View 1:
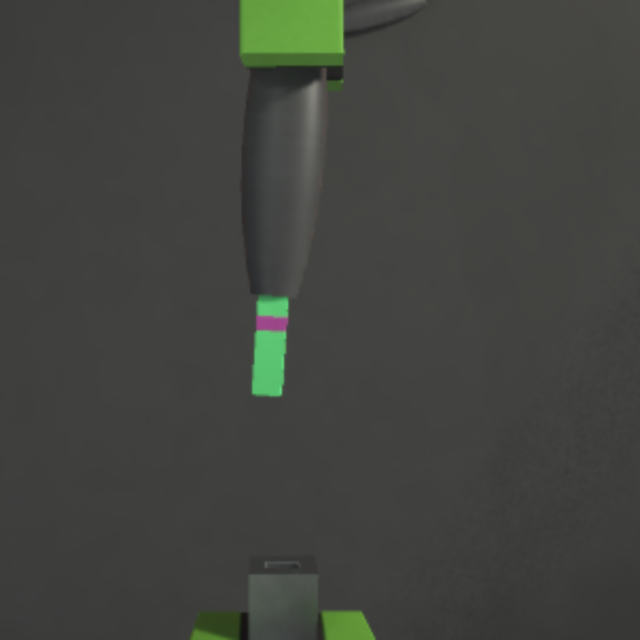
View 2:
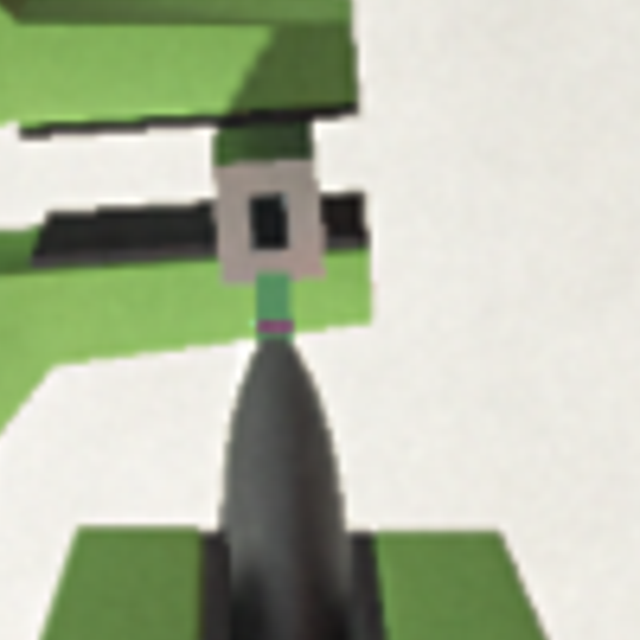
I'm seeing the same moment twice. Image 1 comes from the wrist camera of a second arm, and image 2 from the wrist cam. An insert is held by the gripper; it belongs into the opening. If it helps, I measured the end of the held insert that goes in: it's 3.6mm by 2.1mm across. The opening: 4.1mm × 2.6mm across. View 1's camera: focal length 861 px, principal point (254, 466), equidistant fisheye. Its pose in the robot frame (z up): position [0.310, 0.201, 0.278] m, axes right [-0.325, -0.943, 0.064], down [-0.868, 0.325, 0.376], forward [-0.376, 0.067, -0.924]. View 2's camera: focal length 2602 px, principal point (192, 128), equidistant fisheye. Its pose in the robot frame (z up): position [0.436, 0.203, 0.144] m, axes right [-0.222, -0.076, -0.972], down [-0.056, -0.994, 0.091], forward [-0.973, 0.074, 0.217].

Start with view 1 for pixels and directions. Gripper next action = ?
Swing the insert's rear end 4° to the left, pivoting on its tip. Roll it 5° anticlockwise, as seen from its rear end. Move the insert 2.2 mm to the right. Then guide it straight in.
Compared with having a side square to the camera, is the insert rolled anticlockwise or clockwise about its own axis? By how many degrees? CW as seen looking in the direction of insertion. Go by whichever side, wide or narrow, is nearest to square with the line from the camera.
Hard to tell from this view: probably between 33° clockwise and 2° anticlockwise. I'd look again from closer, or from another side.
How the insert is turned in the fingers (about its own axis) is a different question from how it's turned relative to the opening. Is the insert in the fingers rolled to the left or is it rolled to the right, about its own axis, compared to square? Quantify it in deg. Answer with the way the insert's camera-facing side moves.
Unclear from this view: somewhere between 24° left and 5° right. I'd look again from closer, or from another side.
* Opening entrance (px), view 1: (282, 564)
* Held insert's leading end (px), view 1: (266, 394)
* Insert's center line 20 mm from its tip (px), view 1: (277, 234)
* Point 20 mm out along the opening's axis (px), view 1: (283, 413)
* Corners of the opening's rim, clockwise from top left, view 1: (266, 561), (297, 561), (298, 568), (267, 568)
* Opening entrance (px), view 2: (268, 222)
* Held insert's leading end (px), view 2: (271, 296)
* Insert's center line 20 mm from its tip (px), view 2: (278, 436)
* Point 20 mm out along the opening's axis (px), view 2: (272, 316)
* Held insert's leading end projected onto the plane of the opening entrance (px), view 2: (268, 193)
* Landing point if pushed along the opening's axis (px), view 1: (266, 564)
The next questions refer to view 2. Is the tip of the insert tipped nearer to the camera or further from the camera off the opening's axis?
Nearer
